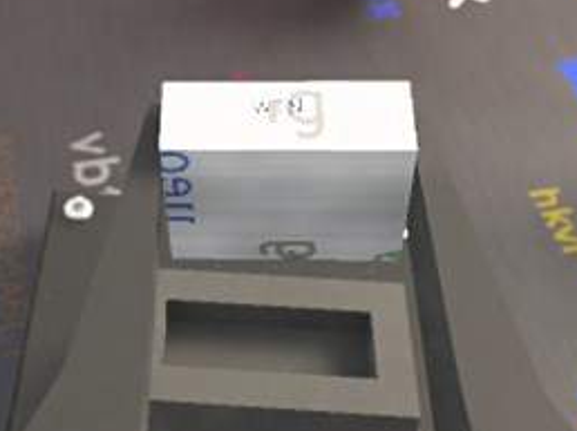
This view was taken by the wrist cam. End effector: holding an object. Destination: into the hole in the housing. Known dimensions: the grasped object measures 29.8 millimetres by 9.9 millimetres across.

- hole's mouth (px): (268, 337)
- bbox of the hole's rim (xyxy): [161, 298, 377, 379]

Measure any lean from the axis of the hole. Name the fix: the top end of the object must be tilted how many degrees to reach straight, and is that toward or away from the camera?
8 degrees away from the camera

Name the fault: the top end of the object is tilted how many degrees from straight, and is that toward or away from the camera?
8 degrees toward the camera
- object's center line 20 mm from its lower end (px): (285, 137)
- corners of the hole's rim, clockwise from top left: (166, 298), (371, 311), (377, 379), (161, 365)

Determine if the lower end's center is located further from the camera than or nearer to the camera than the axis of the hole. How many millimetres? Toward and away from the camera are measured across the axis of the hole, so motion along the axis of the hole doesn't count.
further, 0.3 mm
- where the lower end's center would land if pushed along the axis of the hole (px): (272, 336)
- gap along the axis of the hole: 25.0 mm
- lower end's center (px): (284, 226)

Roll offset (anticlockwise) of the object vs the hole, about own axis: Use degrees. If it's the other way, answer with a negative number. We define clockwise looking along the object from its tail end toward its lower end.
1

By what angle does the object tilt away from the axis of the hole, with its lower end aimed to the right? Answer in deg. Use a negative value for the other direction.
3

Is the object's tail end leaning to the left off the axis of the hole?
yes
